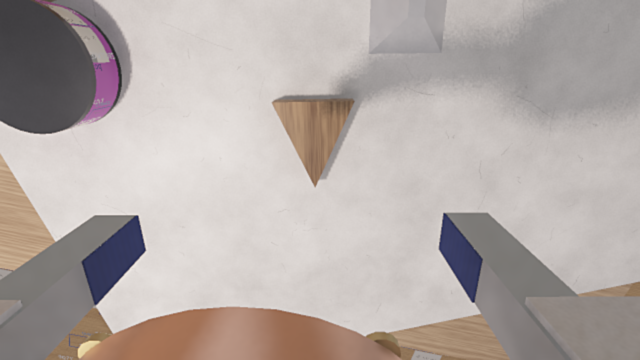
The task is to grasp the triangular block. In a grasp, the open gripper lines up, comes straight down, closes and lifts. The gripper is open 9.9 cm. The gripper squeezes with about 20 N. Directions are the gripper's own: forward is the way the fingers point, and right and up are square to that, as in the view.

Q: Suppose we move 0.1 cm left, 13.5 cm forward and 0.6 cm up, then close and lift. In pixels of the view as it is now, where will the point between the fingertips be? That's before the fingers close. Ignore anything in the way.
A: (305, 130)

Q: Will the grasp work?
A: No
